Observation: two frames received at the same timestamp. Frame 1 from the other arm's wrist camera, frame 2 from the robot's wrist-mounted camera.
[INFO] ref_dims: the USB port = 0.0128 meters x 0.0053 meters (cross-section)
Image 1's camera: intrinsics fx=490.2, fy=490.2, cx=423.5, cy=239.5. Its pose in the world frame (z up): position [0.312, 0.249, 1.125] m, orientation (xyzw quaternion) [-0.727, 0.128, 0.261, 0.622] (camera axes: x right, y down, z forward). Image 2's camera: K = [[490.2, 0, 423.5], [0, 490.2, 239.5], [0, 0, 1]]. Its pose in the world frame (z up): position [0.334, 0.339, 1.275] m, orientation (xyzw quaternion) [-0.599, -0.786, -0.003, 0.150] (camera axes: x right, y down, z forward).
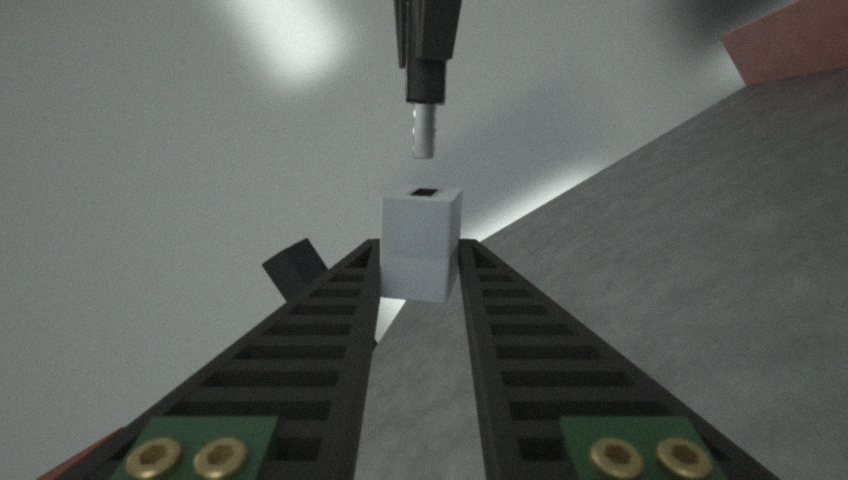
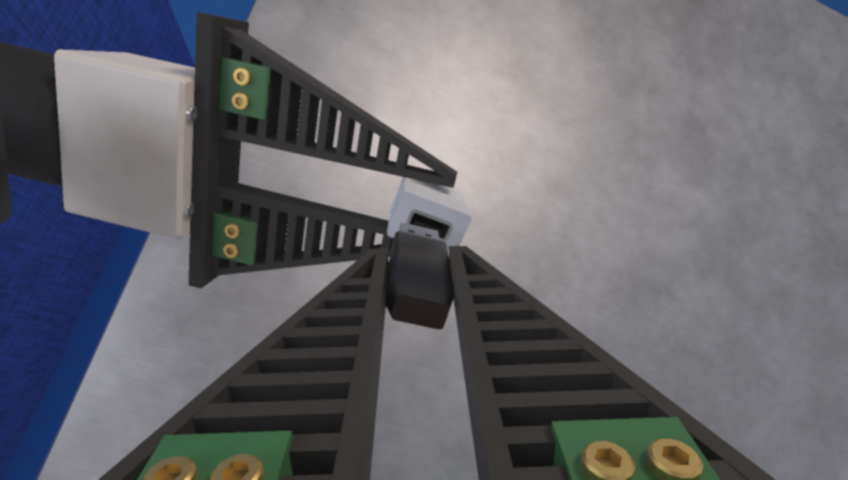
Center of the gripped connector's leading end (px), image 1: x=424, y=157
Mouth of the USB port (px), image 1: x=424, y=192
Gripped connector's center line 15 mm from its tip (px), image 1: x=426, y=90
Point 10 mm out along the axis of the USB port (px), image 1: x=426, y=150
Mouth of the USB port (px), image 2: x=429, y=225
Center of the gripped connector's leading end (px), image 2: x=417, y=232
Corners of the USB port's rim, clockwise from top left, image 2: x=413, y=212, x=450, y=225, x=444, y=239, x=408, y=226
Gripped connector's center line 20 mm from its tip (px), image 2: x=418, y=260
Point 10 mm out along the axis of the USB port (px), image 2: x=430, y=237
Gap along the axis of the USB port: 0.0088 m
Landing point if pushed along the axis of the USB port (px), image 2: x=417, y=222
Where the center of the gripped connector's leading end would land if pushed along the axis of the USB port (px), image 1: x=423, y=194

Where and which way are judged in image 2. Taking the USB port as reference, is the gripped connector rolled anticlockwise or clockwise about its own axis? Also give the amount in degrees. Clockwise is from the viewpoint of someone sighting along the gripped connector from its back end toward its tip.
Anticlockwise, 7°

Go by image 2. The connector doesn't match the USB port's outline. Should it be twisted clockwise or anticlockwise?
clockwise

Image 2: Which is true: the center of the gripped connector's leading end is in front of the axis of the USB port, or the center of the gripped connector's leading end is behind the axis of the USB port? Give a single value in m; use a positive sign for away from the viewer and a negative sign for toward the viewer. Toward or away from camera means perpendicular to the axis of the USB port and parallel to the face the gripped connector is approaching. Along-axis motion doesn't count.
-0.0014

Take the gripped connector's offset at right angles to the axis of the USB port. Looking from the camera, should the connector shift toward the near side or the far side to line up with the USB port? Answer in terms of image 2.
Far side

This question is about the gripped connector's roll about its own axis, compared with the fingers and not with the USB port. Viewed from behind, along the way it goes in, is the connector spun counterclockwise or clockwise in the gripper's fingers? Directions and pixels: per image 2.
clockwise

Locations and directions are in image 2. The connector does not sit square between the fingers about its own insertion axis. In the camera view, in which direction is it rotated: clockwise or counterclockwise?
Clockwise

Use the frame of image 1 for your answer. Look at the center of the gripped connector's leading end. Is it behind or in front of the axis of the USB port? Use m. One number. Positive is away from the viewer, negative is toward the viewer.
-0.0040

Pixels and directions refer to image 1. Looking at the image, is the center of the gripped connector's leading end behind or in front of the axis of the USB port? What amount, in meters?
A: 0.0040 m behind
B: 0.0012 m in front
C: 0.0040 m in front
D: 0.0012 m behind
C
